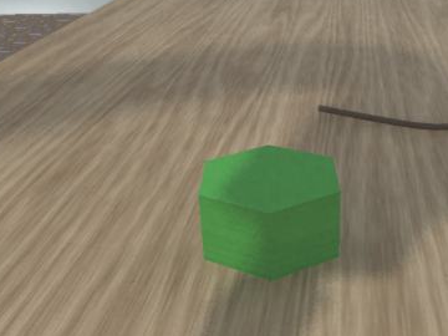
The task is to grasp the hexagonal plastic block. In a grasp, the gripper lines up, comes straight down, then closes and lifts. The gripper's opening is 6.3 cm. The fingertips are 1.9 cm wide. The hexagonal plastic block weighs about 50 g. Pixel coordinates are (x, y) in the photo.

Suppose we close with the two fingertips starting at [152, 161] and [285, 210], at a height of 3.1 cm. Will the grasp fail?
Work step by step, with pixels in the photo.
Way in: clear.
Between the pads: nothing. They close 0.4 cm short of it.
Answer: Yes.
